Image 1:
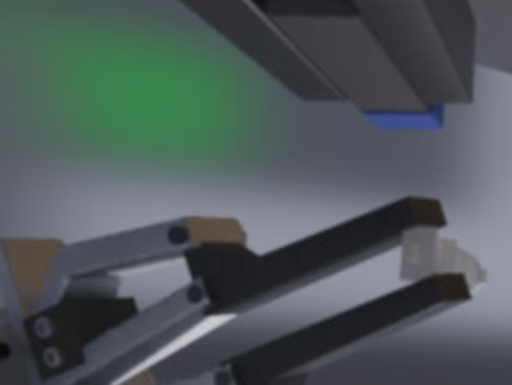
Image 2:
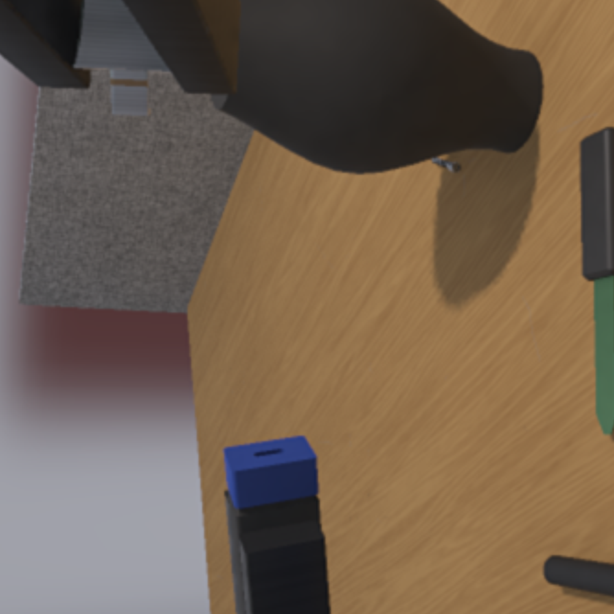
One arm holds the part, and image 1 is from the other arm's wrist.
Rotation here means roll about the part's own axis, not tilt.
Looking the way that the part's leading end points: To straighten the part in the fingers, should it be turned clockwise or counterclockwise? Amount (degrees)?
clockwise, 23 degrees
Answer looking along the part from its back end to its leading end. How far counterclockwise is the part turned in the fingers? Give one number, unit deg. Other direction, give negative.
23
